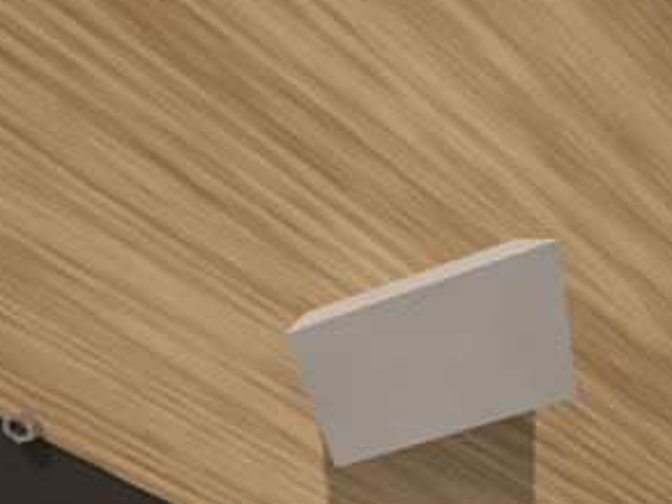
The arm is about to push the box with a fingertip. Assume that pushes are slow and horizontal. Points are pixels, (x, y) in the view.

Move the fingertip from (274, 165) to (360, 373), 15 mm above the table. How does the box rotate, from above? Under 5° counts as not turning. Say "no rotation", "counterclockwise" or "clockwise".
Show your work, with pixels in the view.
In the view, it goes mostly down.
The center of mass is at (428, 350). Projected to the push's height, it's at (425, 345).
The push's line passes left of the center of mass.
Pushing down, left of the center of mass, turns it counterclockwise.
Answer: counterclockwise
